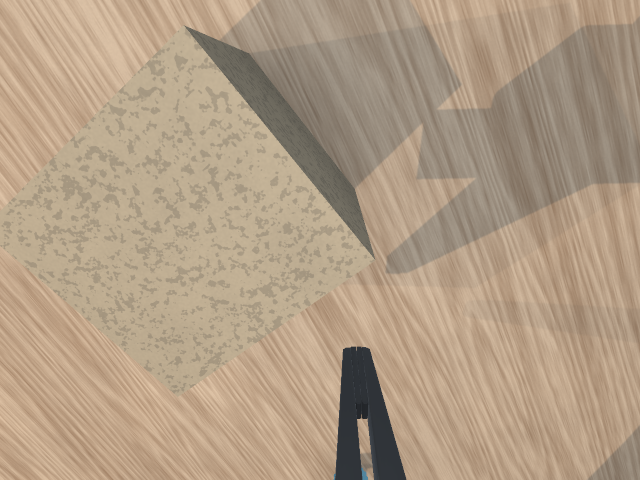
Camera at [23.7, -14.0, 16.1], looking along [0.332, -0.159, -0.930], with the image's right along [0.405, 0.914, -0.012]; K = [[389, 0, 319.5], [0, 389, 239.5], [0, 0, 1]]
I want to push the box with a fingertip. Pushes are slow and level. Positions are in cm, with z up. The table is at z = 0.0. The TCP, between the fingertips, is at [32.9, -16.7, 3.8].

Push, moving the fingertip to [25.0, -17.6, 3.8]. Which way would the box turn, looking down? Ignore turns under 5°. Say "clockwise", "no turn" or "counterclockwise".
counterclockwise

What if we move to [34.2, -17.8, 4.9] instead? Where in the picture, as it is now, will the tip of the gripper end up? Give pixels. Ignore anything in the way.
[343, 409]
